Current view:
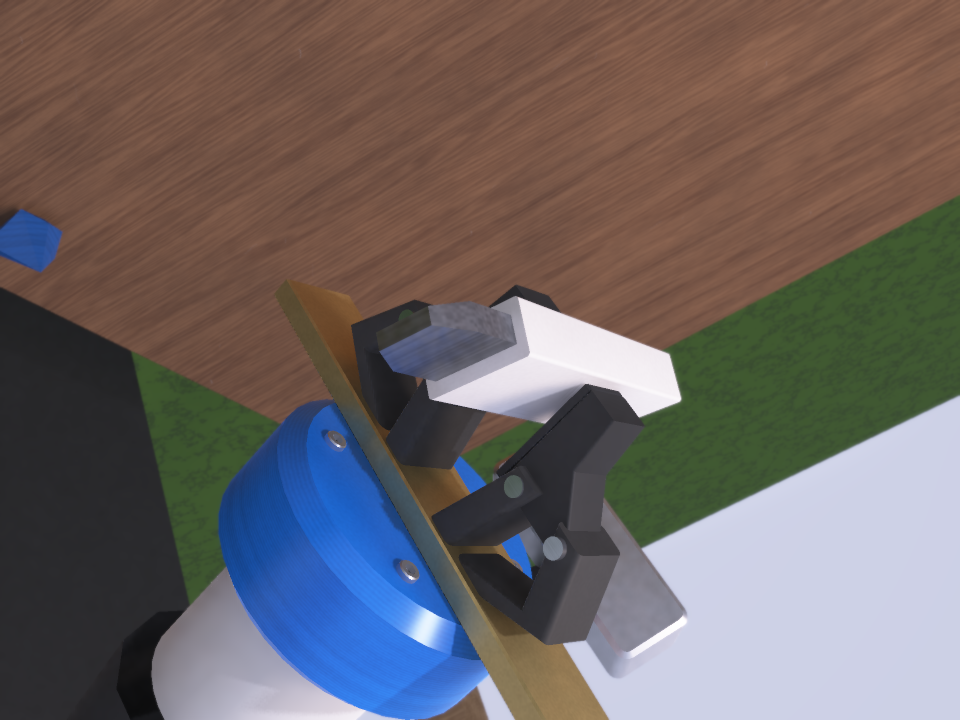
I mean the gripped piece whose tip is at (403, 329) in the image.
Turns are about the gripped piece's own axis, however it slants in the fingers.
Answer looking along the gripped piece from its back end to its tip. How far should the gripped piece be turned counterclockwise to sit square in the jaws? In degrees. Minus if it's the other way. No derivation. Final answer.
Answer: -22
